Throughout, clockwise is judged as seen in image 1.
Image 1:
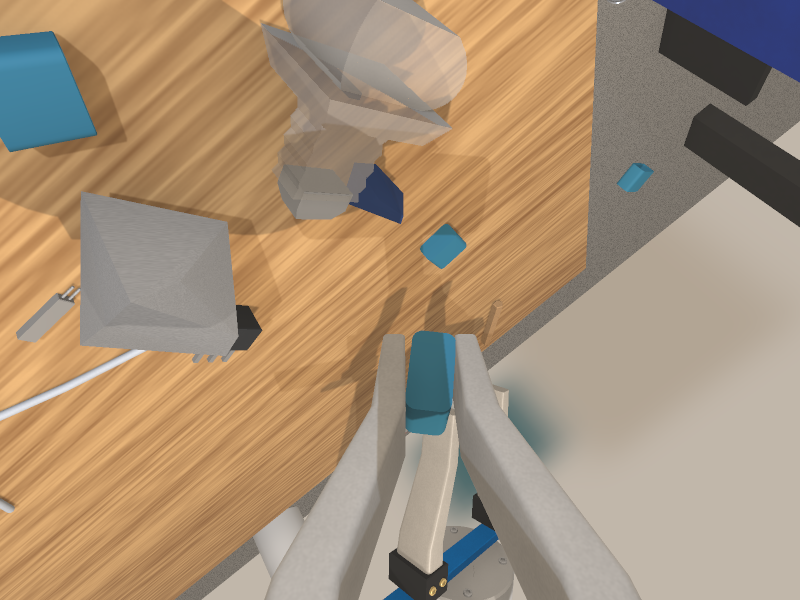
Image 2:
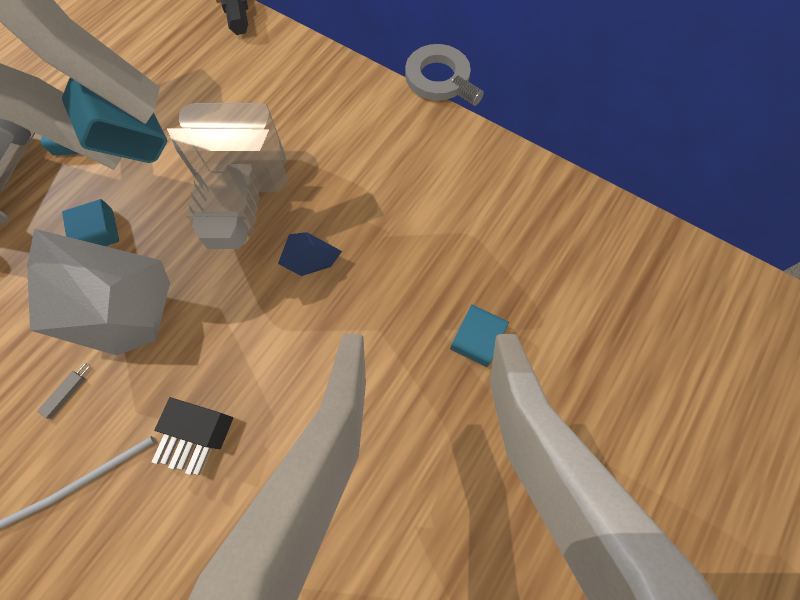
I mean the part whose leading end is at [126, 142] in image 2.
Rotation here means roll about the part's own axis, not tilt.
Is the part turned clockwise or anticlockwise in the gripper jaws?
Clockwise
